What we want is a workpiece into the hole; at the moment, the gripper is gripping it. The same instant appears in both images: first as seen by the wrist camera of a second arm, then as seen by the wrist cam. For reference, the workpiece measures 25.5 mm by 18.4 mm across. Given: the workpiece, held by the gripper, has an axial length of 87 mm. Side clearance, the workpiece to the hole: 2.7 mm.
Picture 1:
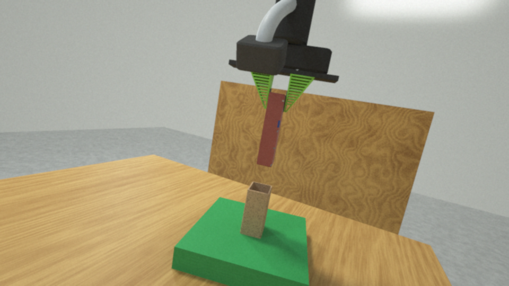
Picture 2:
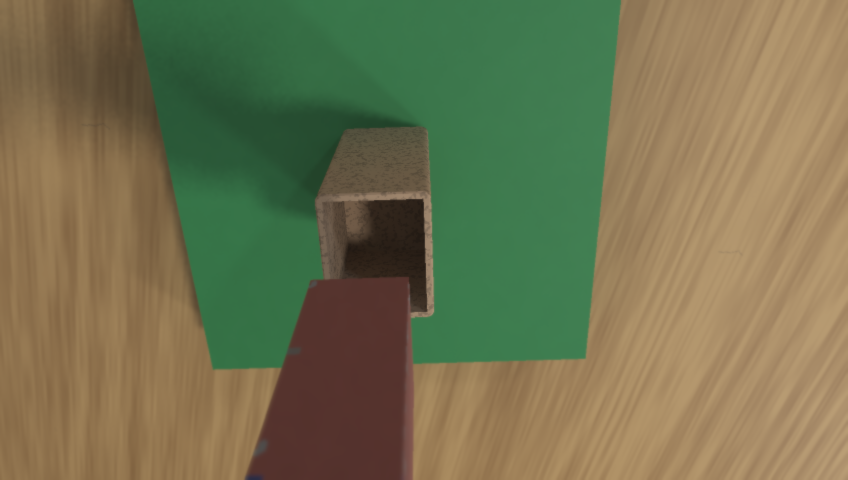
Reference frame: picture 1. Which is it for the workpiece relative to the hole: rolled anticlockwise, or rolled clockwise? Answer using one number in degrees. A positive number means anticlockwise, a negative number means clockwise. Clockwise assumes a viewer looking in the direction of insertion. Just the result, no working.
0
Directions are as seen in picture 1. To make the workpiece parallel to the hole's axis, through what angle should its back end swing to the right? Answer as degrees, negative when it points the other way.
0
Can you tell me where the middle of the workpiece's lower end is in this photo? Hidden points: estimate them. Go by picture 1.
(265, 163)
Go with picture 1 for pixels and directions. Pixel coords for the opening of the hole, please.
(260, 187)
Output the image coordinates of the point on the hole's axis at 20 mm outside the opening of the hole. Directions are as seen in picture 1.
(263, 172)
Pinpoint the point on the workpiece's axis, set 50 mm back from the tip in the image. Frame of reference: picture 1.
(272, 124)
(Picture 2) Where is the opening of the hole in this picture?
(376, 259)
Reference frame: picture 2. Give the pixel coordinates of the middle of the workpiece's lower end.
(365, 332)
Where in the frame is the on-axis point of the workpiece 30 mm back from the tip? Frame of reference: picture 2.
(349, 442)
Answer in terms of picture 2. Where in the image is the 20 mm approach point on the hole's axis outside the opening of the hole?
(371, 301)
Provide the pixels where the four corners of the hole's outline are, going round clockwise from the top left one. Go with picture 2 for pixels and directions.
(321, 201), (423, 198), (427, 311), (334, 314)
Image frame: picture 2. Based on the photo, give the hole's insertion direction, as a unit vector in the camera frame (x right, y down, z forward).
[-0.01, -0.43, 0.90]
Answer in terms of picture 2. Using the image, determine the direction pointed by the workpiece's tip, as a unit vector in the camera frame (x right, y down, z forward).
[-0.01, -0.42, 0.91]
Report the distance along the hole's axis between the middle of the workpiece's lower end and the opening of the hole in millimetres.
31.9 mm
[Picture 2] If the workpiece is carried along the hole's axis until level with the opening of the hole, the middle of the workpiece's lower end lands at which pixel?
(375, 259)
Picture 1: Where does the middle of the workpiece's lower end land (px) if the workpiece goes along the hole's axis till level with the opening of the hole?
(260, 187)
